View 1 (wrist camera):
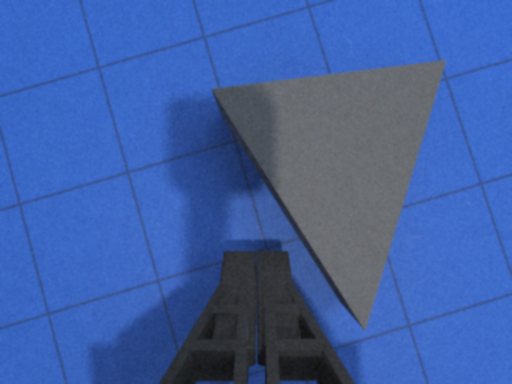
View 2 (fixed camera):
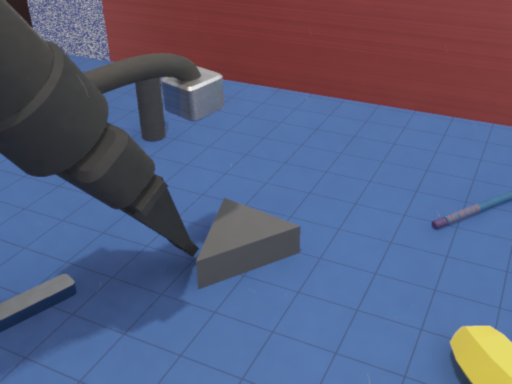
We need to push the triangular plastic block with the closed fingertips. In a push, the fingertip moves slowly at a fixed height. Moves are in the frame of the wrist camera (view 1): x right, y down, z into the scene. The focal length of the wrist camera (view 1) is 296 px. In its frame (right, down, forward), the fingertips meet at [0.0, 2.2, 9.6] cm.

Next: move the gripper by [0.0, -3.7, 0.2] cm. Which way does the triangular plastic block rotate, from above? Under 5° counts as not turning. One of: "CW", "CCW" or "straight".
CW
